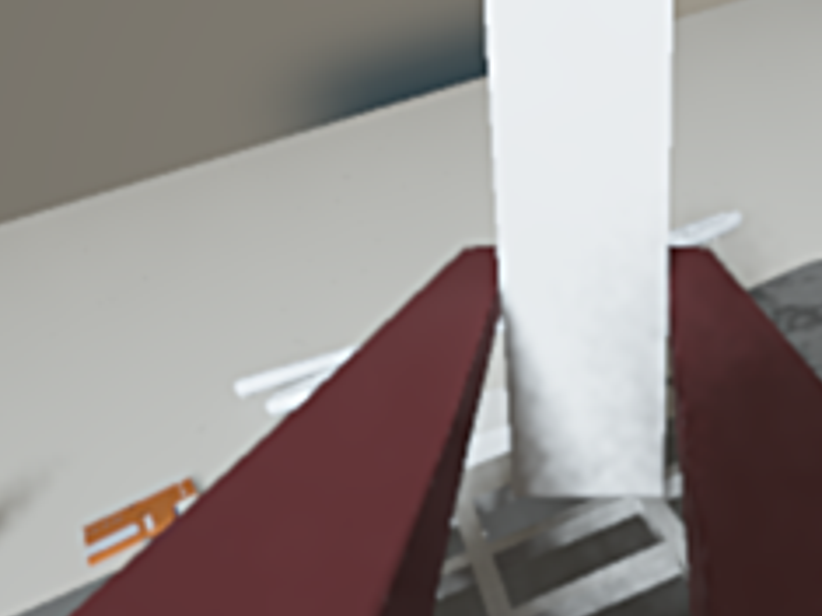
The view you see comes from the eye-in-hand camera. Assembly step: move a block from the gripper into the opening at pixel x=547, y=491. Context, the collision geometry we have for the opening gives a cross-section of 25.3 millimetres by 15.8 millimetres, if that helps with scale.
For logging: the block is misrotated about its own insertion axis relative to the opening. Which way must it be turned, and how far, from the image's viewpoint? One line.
counterclockwise 19.0 degrees

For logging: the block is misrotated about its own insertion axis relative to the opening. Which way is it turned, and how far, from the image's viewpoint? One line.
clockwise 19.0 degrees

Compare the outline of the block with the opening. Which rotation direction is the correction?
Counterclockwise

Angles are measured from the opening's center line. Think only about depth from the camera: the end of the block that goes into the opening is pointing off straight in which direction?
Away from the camera

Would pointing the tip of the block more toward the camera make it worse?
No

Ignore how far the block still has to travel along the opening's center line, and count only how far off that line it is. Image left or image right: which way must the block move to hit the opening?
Image left

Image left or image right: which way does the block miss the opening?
Image right

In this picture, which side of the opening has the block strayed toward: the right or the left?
It has strayed toward the right.

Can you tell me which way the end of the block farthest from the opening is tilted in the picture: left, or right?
Right

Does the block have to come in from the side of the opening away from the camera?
No

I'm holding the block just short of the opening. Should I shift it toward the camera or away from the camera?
I should shift it away from the camera.
